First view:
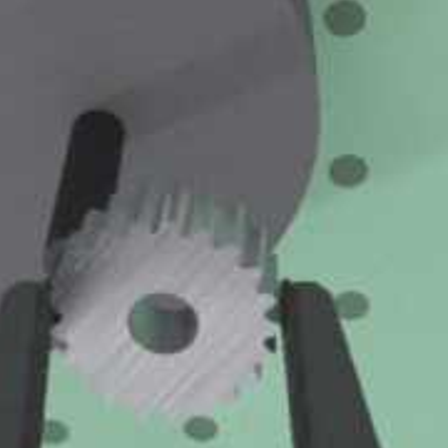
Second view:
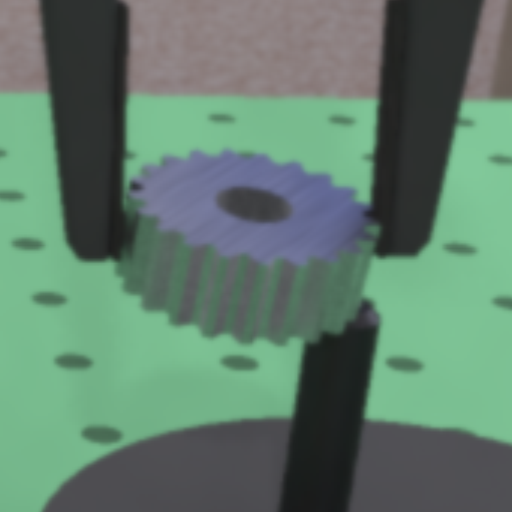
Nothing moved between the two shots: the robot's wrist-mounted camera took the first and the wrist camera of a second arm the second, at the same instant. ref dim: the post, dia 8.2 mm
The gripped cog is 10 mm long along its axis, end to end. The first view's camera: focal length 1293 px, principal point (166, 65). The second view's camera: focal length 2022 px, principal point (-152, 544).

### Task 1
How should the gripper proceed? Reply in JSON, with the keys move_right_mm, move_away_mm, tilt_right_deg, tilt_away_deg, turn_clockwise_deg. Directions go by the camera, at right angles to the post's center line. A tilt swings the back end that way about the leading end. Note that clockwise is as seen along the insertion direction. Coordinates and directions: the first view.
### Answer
{"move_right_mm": -12.7, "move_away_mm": 2.0, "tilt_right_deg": 4, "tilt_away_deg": 7, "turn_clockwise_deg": 0}
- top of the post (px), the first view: (72, 269)
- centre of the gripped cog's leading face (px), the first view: (171, 280)
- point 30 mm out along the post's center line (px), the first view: (39, 442)
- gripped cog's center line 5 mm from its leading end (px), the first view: (167, 301)
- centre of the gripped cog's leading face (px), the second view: (236, 283)
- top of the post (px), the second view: (346, 304)
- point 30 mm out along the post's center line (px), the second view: (388, 41)
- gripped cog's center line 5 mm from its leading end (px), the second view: (245, 243)
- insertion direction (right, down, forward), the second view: [-0.03, 0.88, 0.48]
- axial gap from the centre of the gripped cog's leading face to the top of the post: 2 mm
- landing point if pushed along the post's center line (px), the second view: (233, 300)
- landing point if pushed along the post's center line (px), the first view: (172, 270)
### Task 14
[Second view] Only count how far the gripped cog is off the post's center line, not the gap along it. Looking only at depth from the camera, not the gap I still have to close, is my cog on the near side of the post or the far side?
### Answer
It's on the near side.
